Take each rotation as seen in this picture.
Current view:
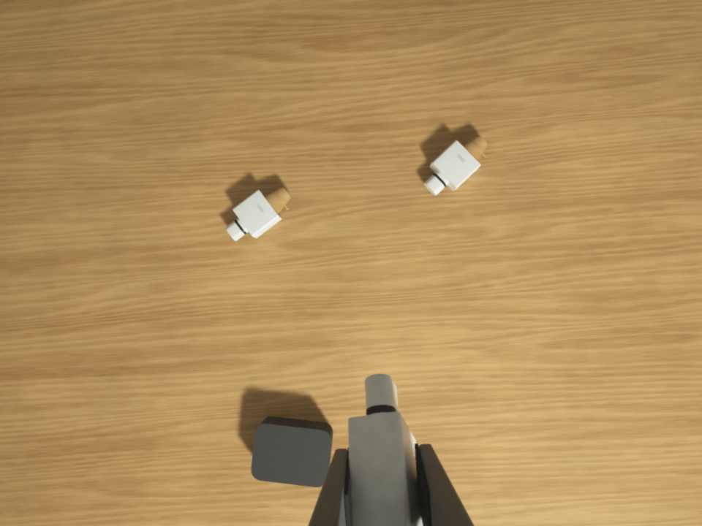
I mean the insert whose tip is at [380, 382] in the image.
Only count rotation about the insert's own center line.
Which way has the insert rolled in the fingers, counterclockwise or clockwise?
counterclockwise
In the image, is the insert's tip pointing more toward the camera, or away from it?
away
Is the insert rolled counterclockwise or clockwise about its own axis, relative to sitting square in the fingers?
counterclockwise
